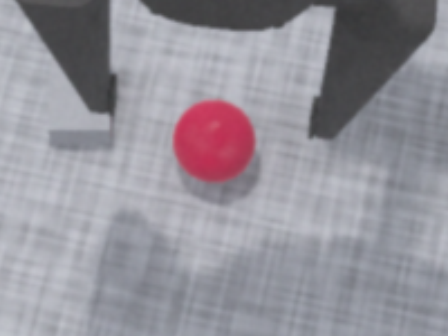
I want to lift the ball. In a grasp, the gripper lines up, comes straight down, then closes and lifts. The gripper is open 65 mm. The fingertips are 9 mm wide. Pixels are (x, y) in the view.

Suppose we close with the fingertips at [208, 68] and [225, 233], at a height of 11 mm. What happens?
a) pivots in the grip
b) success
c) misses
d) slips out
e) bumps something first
b
